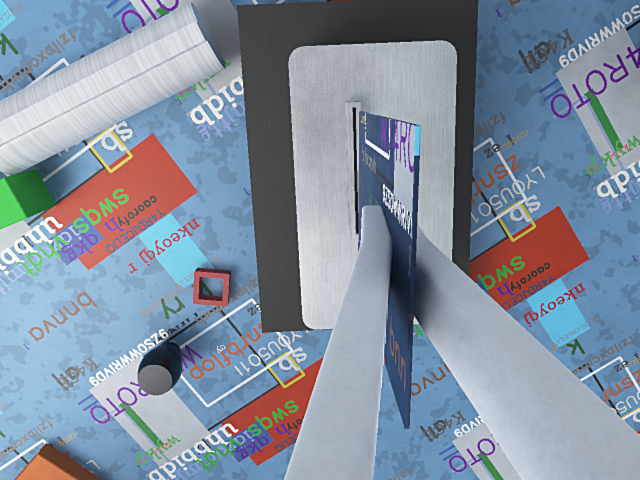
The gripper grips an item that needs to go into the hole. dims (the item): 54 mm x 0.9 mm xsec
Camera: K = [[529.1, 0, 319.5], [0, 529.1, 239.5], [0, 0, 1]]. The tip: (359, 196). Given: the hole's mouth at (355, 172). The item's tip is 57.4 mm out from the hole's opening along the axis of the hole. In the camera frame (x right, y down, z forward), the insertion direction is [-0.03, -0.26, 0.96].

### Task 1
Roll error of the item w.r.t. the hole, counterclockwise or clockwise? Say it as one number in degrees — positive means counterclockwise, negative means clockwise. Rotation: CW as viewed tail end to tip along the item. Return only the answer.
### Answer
-2
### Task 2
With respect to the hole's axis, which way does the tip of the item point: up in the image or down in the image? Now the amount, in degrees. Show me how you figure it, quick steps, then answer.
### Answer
Tip at (359, 196)
50 mm back along its center line: (381, 235)
If it were straight, that would be at (381, 235)
The difference has a component of 0.0 px down in the image
At about 4.14 px/mm, that's 0.0 / 4.14 = 0.0 mm
Its tail end leans asin(0.0 / 50) = 0° that way
=> 0°
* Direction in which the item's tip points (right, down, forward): [-0.03, -0.26, 0.96]
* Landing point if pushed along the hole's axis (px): (346, 172)
